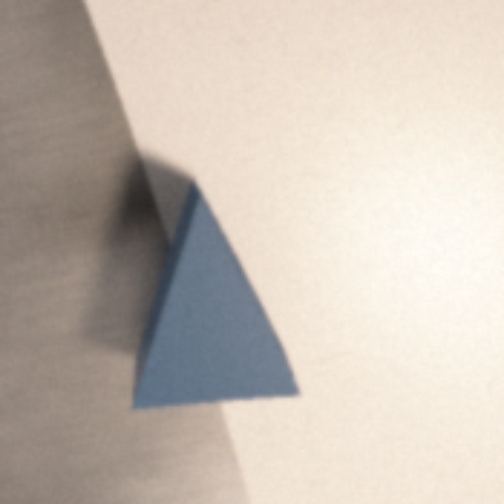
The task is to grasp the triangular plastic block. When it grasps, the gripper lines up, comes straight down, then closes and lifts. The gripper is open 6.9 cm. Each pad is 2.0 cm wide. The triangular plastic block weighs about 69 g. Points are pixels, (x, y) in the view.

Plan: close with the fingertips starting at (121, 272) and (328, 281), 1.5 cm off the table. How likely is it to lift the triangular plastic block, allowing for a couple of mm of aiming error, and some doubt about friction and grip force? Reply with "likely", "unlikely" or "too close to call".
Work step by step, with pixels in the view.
Way in: clear.
The fingers overlap it by 2.7 cm from their tips.
Width at the pads: 3.3 cm
Once gripped, the pads press on it about 25° from head-on.
Weight: about 69 g
Center of mass: (208, 315), 1.2 cm horizontally from the middle of where it's gripped
The pads can hold that.
Answer: likely
